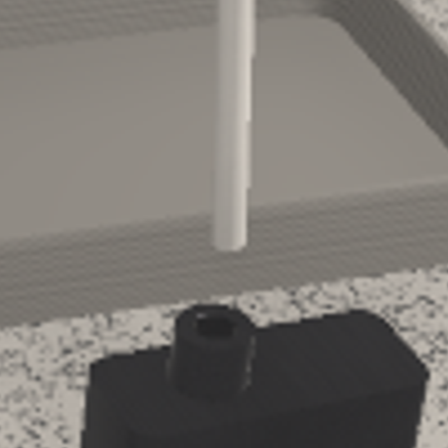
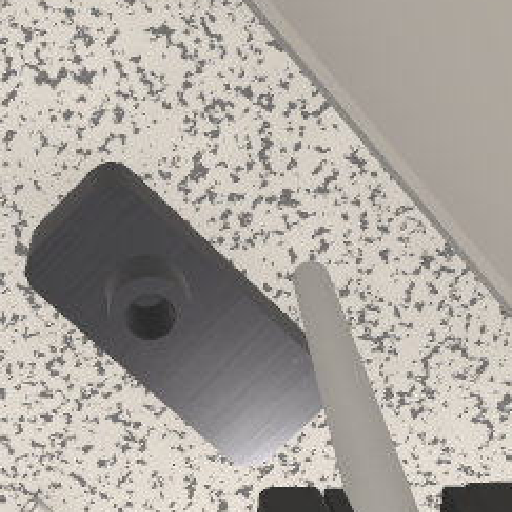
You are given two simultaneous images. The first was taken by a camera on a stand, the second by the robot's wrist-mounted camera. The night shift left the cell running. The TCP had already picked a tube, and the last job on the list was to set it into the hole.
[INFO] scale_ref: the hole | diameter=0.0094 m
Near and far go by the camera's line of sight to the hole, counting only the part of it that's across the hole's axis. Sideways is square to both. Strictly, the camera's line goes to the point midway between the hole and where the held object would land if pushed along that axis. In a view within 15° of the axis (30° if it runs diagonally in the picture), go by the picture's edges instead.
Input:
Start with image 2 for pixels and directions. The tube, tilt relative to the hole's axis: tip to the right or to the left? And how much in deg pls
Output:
Right, 5°

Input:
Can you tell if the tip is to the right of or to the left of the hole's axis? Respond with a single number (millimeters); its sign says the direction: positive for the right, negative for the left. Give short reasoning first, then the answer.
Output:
Tip at (310, 278), hole at (150, 317)
Gap along the axis ≈ 0.7 mm
Pushed straight in, it lands at (310, 277)
Its miss has a component of 163.4 px to the right
Scale that way ≈ 4.94 px/mm
Offset = 163.4 / 4.94 = 33.1 mm
=> +33.1

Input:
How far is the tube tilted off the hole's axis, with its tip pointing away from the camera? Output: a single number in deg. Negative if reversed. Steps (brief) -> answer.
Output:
If it were straight, the tube would be seen about 23° from end-on
It's seen about 17° from end-on
Its rear end leans 23 - 17 = 6° nearer to the camera, so its tip points further from the camera
=> +6
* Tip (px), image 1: (228, 241)
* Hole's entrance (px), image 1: (215, 325)
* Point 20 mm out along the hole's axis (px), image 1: (226, 247)
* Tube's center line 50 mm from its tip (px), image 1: (234, 53)
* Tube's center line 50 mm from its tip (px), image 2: (339, 369)
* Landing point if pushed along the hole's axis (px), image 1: (228, 243)
